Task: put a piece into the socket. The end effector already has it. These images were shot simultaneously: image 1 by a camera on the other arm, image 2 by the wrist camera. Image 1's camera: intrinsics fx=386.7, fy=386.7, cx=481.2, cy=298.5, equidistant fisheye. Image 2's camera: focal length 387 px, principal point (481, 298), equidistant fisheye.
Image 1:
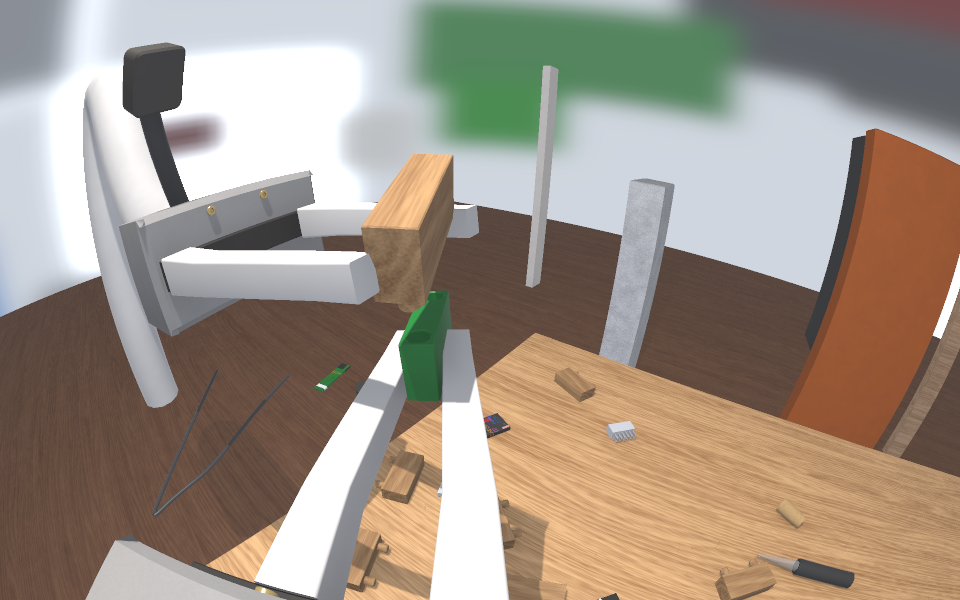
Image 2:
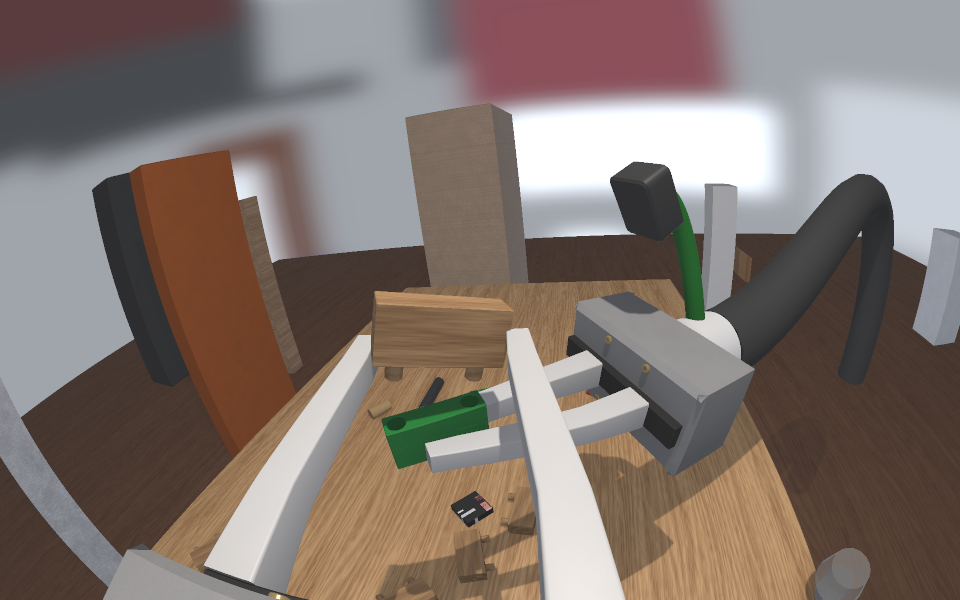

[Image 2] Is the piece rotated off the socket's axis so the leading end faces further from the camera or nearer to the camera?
nearer
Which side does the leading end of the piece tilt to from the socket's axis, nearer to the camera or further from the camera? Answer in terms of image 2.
nearer
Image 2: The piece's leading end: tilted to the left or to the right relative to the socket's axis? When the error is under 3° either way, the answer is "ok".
left
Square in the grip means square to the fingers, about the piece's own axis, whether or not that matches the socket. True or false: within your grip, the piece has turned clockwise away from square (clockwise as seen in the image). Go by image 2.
False
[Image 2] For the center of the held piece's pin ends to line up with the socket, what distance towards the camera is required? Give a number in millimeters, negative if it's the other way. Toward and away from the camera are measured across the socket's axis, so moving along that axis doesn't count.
+1.1
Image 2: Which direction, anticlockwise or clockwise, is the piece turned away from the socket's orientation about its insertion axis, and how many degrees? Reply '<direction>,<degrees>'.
clockwise,3.8
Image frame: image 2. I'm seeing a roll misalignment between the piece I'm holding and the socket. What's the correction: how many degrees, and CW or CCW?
3.8° CCW
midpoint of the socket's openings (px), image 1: (426, 313)
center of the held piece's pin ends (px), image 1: (421, 273)
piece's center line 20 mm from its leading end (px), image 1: (417, 225)
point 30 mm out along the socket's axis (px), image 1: (418, 239)
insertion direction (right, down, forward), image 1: [0.04, 0.92, 0.40]
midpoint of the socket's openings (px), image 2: (433, 412)
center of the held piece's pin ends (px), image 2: (434, 378)
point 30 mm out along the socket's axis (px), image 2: (421, 359)
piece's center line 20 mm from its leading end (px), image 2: (439, 336)
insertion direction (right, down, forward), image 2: [0.09, 0.89, 0.44]
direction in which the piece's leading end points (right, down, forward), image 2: [-0.16, 0.95, 0.27]
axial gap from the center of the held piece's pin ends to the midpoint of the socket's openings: 18.3 mm
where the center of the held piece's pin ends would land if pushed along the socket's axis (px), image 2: (440, 408)
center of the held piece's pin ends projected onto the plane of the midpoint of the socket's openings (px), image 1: (426, 318)
